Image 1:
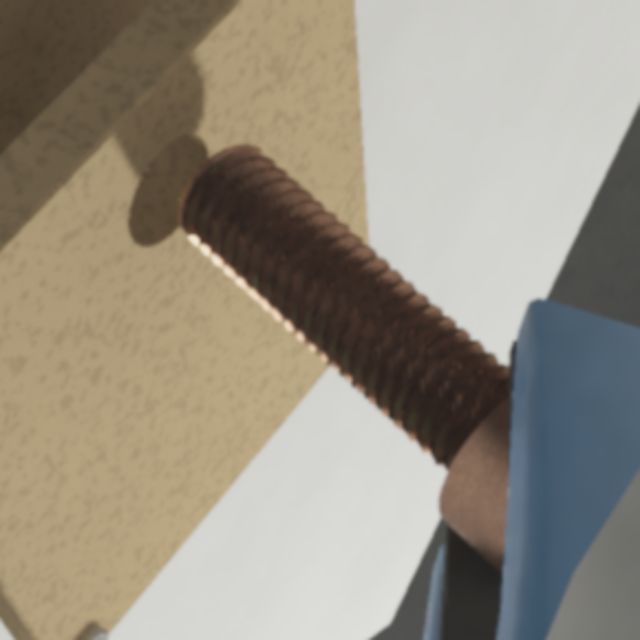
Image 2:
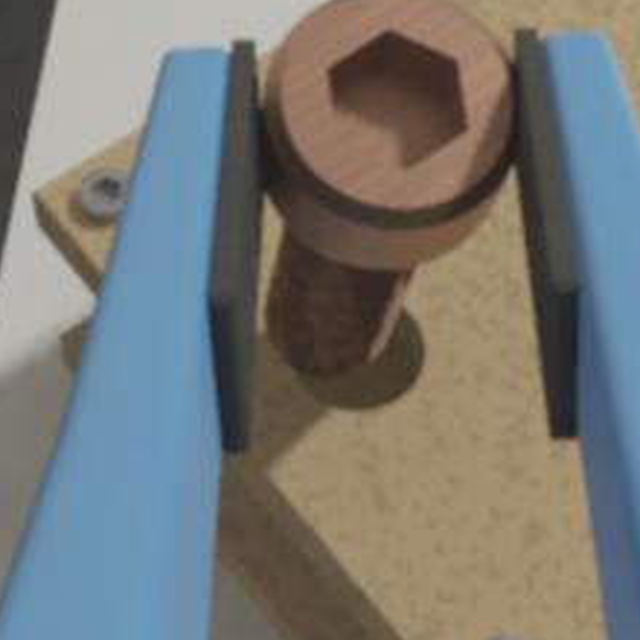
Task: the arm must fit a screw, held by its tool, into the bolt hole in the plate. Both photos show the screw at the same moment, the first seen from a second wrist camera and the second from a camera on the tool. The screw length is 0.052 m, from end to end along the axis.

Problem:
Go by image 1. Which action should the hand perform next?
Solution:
Tilt the screw's back end 9.4 degrees up in the image and 8.8 degrees away from the camera, pivoting on its leading end. Move the screw 2.8 mm down in the image and 1.2 mm away from the camera. Then push it straight in.
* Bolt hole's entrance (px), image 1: (169, 191)
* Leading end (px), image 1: (220, 190)
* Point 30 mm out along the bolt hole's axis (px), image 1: (404, 334)
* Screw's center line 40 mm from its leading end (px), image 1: (489, 430)
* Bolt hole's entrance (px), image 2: (357, 350)
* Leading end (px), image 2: (325, 320)
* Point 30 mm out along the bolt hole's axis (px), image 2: (367, 178)
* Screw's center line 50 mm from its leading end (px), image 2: (393, 111)
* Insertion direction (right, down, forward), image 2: [-0.04, 0.51, 0.86]
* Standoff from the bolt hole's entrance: 5.6 mm
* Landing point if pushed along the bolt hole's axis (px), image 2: (324, 348)
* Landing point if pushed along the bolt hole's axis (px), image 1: (177, 164)

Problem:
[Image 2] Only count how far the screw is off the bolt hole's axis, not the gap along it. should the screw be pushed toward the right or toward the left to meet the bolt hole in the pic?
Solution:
toward the right

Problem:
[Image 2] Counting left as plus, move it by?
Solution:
-3.1 mm
